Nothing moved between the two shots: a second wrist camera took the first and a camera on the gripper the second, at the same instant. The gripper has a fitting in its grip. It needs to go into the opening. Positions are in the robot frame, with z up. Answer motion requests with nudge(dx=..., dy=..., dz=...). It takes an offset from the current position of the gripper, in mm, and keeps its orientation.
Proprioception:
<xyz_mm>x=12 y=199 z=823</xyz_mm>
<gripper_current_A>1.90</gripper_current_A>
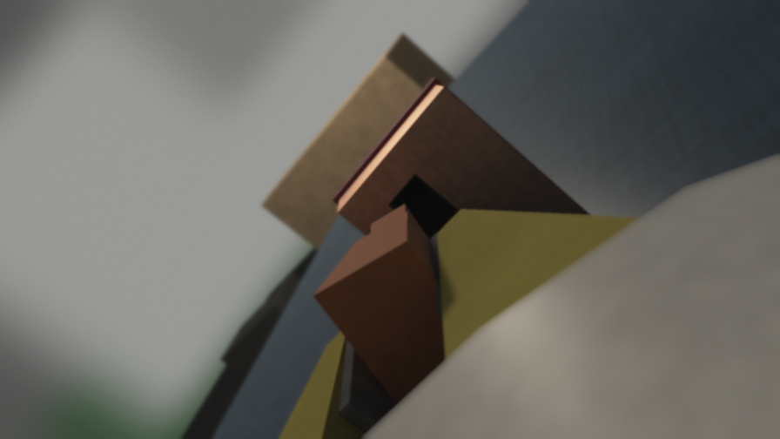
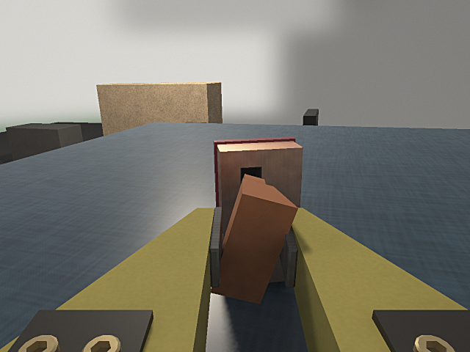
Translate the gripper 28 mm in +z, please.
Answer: nudge(dx=0, dy=0, dz=28)
